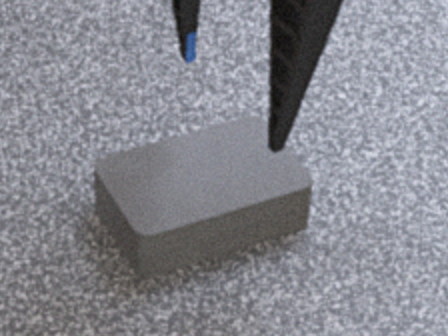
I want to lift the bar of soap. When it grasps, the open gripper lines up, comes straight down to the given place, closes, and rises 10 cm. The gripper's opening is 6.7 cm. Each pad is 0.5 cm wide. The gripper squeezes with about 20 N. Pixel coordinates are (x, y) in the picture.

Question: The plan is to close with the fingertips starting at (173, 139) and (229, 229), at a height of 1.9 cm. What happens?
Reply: It's held firmly, and lifts cleanly.
